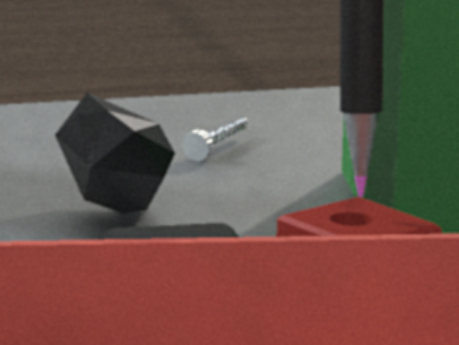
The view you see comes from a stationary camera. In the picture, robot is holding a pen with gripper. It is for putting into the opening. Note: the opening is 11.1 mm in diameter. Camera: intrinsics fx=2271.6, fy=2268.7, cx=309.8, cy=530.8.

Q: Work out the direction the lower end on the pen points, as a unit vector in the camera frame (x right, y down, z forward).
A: [0.00, 0.94, 0.33]
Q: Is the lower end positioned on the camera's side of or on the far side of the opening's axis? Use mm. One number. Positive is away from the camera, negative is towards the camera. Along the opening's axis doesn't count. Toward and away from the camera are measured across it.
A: 2
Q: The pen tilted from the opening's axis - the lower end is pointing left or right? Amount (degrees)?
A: Right, 2.2 degrees
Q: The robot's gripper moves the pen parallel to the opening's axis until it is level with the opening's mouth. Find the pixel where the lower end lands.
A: (359, 217)
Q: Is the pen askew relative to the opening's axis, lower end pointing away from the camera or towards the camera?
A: Towards
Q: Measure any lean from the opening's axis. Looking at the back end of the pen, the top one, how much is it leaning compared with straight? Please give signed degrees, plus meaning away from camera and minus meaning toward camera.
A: +6.3°
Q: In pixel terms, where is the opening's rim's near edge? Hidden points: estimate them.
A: (351, 225)
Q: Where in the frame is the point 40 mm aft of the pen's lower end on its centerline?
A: (361, 34)
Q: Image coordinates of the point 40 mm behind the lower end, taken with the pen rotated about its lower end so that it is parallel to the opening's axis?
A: (367, 37)
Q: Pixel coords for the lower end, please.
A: (360, 196)
